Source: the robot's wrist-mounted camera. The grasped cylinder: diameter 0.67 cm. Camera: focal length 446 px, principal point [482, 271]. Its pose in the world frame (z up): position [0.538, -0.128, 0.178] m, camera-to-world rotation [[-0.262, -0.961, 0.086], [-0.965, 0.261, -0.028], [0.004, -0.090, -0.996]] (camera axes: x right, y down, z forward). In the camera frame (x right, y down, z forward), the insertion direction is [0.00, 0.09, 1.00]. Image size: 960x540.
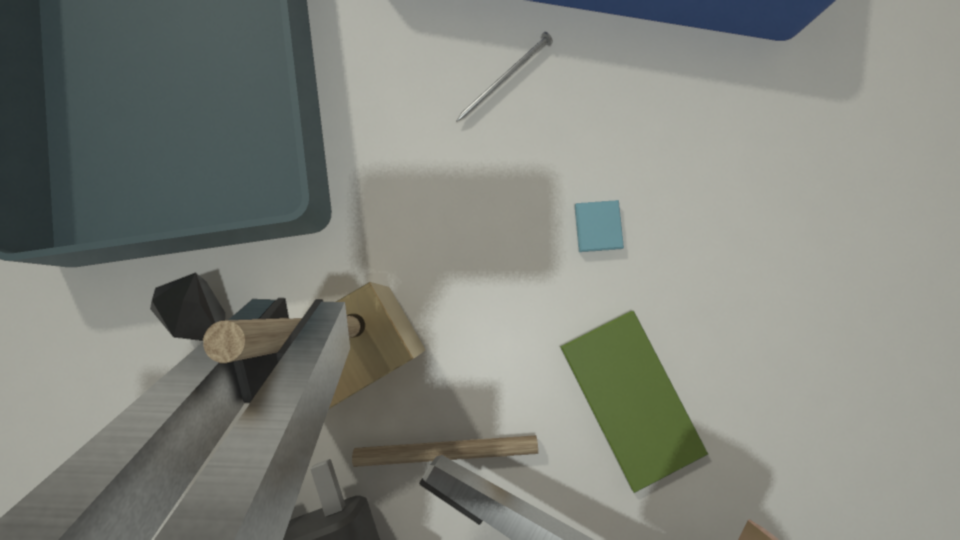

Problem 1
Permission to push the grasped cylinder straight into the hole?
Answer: Yes. It's lined up and straight, so guide it straight in.
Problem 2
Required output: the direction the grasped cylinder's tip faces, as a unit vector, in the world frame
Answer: [0.00, 0.00, -1.00]
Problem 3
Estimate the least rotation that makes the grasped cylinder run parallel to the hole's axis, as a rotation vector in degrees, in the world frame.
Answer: [0, 0, 0]
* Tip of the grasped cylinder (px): [349, 326]
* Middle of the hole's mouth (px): [353, 325]
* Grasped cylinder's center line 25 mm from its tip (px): [321, 330]
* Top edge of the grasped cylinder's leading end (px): [348, 316]
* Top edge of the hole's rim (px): [352, 313]
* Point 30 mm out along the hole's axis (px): [319, 329]
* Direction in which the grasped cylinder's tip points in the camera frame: [0.00, 0.09, 1.00]
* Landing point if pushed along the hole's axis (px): [351, 326]
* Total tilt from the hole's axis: 0 degrees
